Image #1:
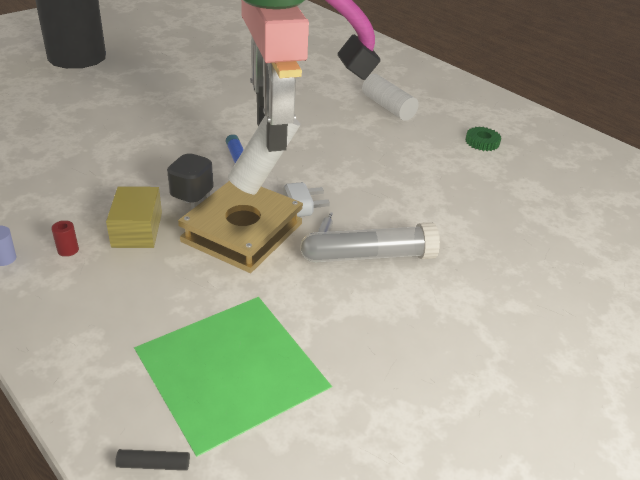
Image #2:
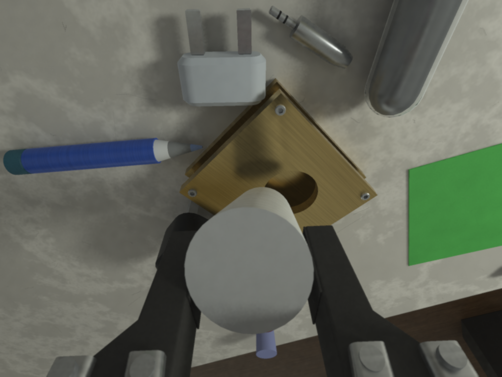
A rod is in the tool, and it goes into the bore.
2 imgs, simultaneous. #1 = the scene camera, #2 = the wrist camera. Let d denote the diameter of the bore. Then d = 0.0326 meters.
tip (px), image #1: [242, 184]
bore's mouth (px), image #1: [243, 215]
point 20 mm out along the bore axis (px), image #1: [242, 197]
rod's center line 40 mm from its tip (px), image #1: [264, 148]
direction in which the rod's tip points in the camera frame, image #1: [-0.55, 0.78, 0.31]
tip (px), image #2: [261, 216]
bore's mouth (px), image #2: [290, 193]
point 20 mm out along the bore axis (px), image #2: [295, 217]
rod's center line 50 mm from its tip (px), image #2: [255, 242]
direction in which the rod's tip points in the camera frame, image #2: [0.08, -0.07, 0.99]
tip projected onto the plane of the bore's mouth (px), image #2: [259, 190]
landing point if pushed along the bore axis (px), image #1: [242, 203]
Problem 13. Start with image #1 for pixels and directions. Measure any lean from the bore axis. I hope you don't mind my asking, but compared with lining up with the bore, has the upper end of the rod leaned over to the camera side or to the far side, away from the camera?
Far side
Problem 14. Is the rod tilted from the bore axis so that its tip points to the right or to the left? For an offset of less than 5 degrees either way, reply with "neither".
left
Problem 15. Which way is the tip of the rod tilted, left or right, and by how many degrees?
Left, 31 degrees
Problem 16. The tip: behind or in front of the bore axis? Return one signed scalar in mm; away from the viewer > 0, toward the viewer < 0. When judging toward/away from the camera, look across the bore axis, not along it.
18.3
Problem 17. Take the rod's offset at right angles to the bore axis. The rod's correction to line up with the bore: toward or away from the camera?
Toward
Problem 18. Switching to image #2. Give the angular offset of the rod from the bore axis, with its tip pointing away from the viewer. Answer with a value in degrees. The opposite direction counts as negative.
34
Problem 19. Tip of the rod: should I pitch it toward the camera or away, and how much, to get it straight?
Toward, 34°
